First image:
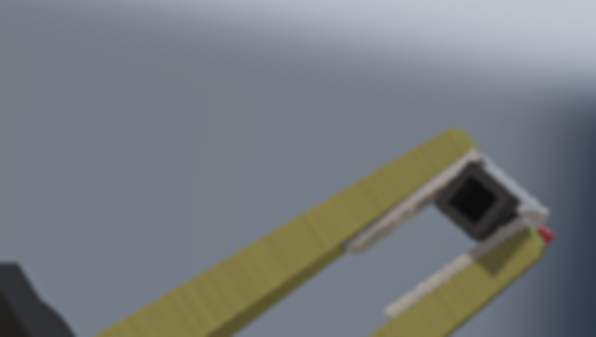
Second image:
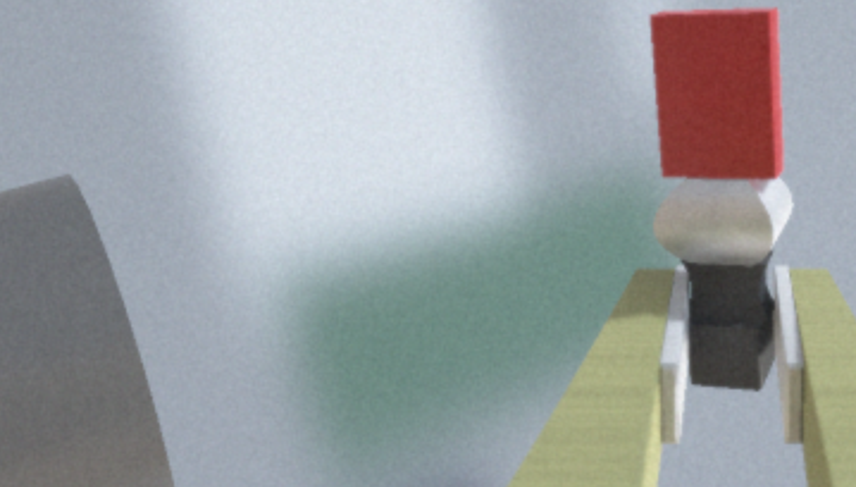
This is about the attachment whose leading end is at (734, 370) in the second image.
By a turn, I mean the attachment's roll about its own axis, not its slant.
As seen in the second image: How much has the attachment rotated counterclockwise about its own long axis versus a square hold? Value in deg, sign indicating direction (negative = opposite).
-15
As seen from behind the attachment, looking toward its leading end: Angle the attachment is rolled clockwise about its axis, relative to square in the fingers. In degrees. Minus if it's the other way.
15
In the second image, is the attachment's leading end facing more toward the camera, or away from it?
Away
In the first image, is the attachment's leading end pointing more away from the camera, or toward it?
Toward
